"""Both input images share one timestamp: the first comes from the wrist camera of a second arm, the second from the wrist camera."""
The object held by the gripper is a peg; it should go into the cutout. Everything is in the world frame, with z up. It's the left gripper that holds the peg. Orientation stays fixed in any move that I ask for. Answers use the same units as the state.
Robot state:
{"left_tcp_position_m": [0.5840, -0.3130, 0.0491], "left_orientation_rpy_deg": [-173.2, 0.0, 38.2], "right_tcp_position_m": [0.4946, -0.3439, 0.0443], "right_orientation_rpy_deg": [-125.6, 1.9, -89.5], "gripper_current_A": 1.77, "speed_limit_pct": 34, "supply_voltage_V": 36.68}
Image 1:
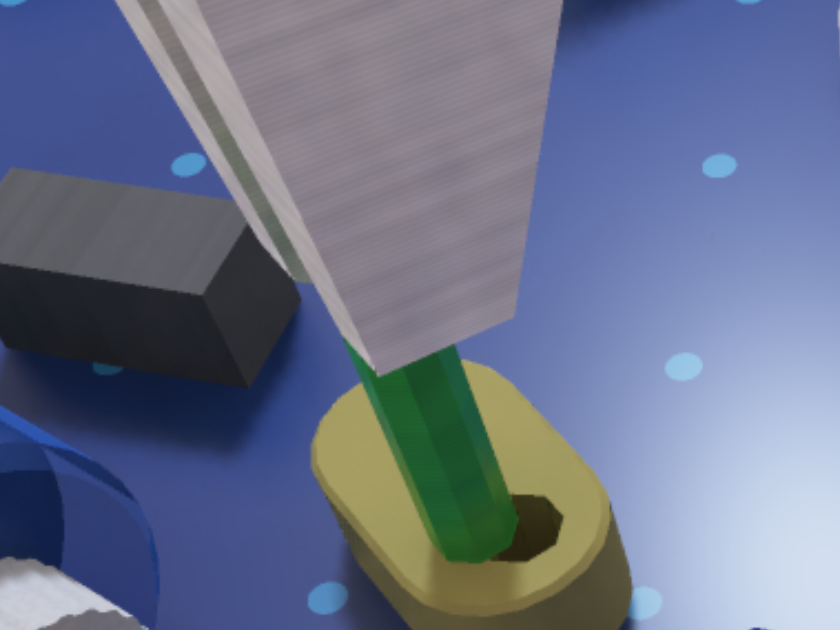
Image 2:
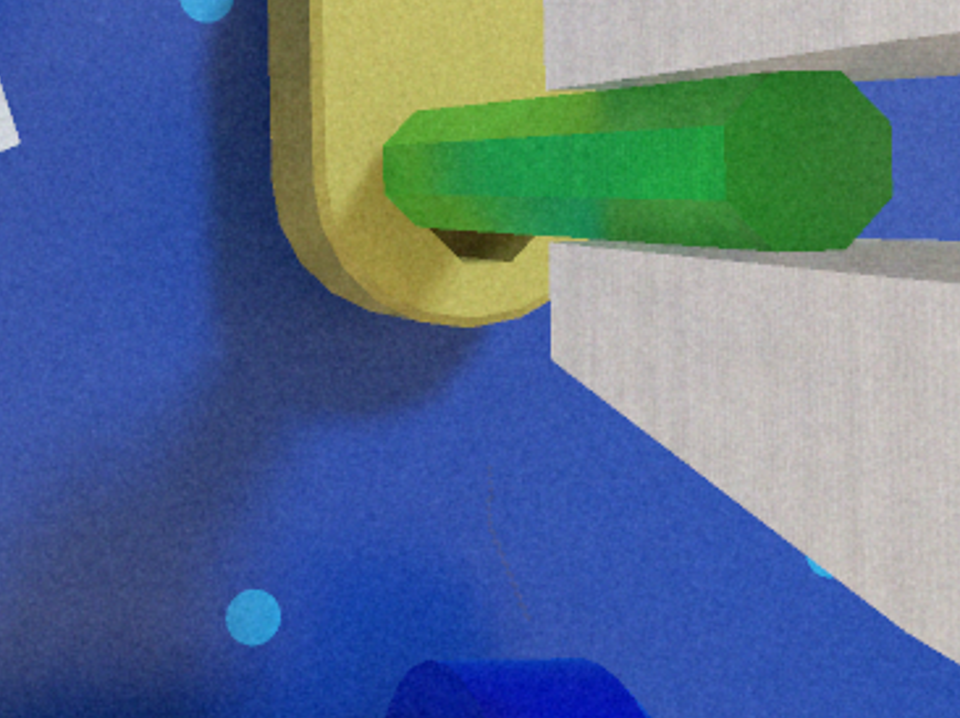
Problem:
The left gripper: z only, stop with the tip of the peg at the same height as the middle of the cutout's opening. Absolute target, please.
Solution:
[0.5840, -0.3130, 0.0489]
